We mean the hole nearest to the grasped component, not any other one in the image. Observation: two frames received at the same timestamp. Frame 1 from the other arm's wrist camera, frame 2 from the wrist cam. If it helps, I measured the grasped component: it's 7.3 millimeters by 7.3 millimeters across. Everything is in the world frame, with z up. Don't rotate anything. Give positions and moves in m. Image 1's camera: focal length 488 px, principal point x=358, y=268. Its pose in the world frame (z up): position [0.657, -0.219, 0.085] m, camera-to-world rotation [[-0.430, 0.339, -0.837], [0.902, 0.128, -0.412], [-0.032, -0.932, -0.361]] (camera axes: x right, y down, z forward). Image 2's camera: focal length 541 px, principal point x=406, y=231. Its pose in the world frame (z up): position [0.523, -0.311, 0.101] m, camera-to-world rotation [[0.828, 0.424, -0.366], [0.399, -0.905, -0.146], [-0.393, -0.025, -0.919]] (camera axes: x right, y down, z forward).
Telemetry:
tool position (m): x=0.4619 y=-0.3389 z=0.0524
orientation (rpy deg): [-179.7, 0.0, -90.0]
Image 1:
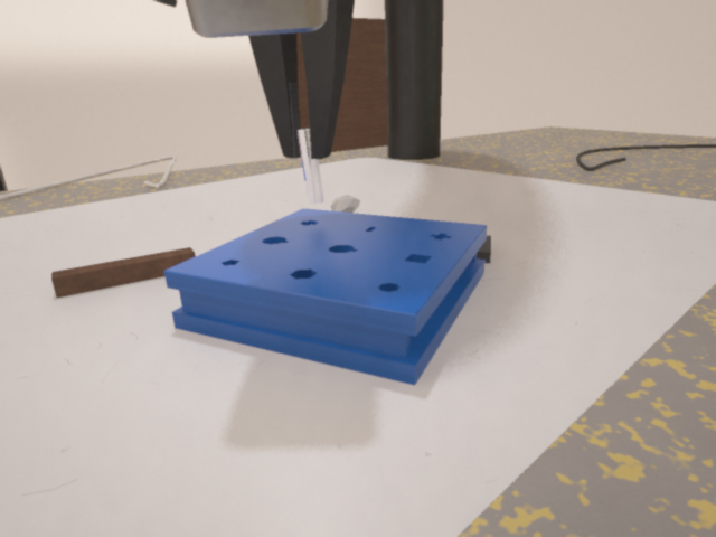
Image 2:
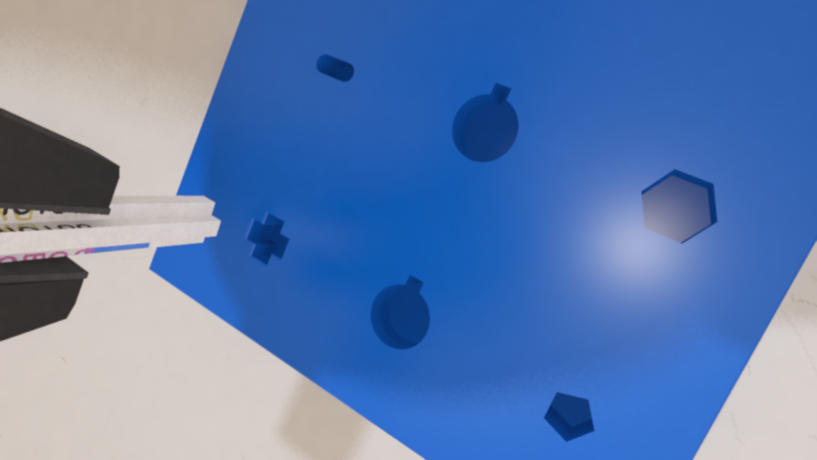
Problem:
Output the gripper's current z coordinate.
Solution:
0.0524 m

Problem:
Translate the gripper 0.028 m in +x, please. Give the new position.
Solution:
x=0.4899 y=-0.3389 z=0.0524
